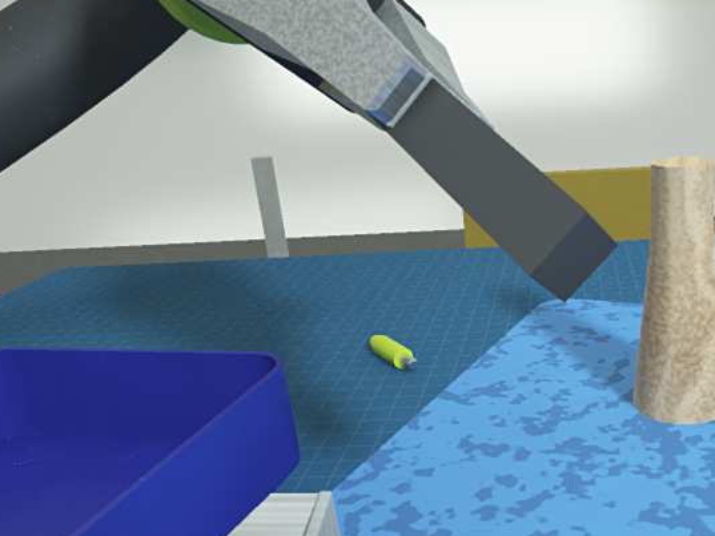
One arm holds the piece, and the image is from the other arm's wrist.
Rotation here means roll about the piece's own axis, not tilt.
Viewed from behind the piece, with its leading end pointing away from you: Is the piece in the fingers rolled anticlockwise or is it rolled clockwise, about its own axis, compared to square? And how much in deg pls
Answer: anticlockwise, 4 degrees

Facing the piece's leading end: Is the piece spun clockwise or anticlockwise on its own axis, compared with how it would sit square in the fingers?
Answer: clockwise

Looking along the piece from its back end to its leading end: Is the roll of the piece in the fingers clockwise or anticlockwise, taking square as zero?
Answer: anticlockwise

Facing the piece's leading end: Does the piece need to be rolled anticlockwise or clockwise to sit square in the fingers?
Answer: anticlockwise
